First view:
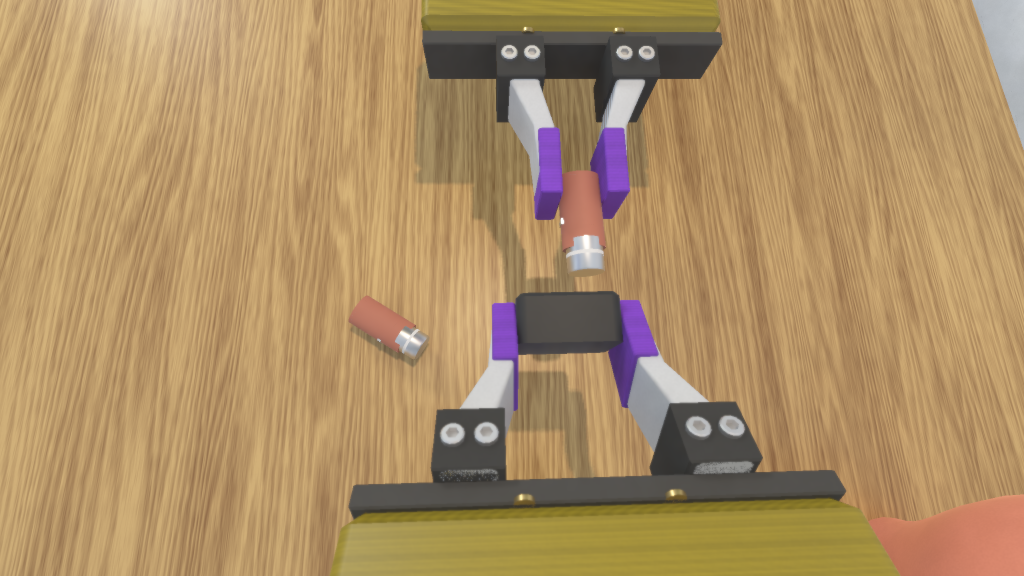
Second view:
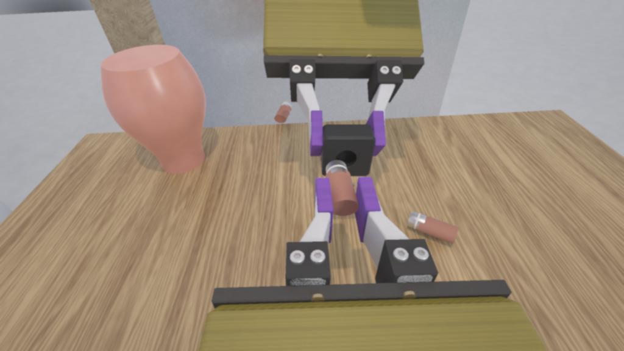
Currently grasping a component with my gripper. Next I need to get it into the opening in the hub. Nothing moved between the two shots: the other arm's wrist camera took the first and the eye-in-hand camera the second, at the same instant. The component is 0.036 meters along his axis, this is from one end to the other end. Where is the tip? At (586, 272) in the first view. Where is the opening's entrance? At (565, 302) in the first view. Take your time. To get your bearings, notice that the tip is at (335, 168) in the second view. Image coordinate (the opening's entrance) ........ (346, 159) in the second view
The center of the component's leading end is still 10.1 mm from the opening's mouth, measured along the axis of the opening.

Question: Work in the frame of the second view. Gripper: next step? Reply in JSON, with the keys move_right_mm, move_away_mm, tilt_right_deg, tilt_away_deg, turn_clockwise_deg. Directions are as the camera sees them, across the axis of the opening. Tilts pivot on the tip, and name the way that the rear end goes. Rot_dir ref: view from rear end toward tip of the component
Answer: {"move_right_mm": 7.5, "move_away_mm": 2.3, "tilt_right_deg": -2, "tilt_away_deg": 2, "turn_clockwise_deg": 0}
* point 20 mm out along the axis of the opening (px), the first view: (562, 247)
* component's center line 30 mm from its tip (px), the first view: (578, 192)
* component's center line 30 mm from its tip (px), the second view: (343, 200)
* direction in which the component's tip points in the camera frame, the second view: [-0.07, -0.61, 0.79]
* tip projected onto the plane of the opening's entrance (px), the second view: (334, 158)
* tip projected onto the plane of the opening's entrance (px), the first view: (588, 301)
